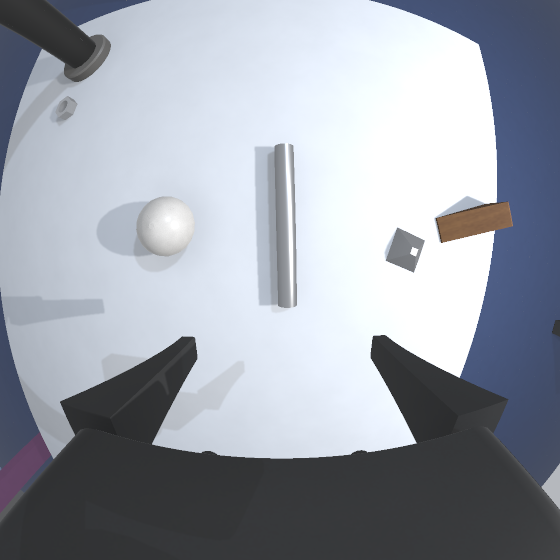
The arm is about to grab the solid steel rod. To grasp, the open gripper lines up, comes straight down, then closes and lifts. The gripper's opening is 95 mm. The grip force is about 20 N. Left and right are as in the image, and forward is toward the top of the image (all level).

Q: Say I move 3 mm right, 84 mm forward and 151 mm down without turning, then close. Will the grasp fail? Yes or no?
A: No

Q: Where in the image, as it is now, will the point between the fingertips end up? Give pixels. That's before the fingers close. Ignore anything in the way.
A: (286, 210)
